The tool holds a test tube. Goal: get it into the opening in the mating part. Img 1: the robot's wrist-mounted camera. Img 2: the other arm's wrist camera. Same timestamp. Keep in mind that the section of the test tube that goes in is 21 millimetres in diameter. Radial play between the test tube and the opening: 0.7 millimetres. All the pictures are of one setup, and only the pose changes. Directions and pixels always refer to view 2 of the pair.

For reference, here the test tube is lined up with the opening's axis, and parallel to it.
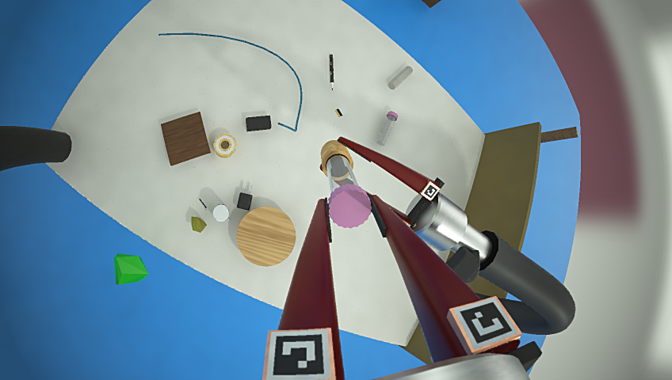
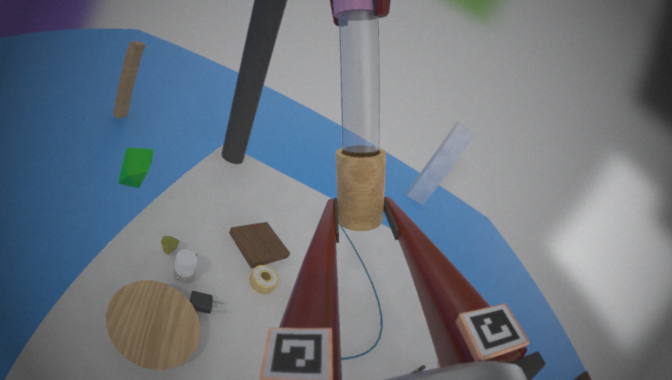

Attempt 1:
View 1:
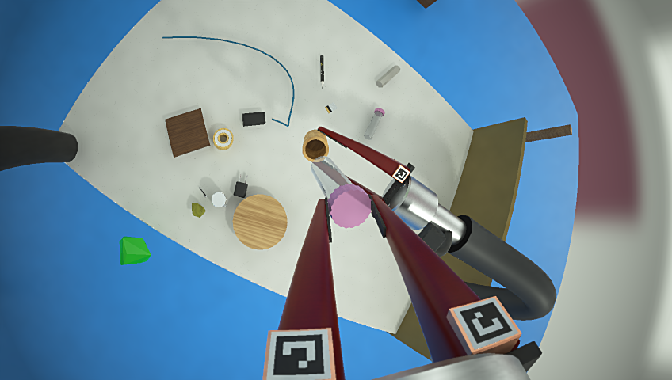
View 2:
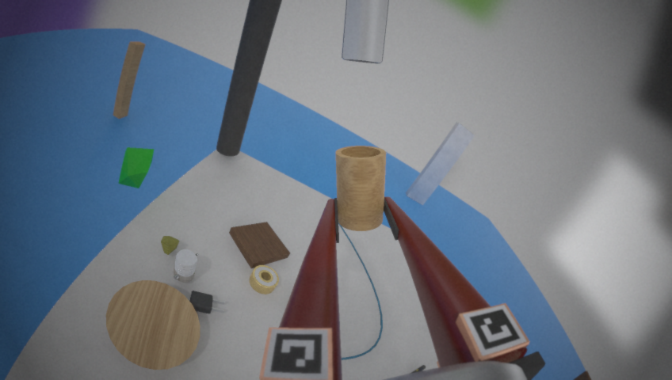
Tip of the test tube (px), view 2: [361, 61]
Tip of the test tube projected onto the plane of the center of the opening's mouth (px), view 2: [362, 154]
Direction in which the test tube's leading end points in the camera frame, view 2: [-0.07, 0.85, 0.53]
